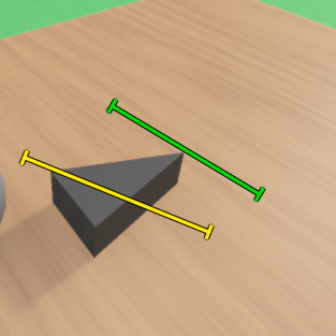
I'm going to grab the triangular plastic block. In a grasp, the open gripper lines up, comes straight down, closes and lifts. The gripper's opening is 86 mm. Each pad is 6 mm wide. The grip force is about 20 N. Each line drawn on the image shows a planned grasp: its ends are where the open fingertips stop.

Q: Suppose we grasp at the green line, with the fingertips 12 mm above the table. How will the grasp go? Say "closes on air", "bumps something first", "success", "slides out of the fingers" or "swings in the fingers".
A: closes on air
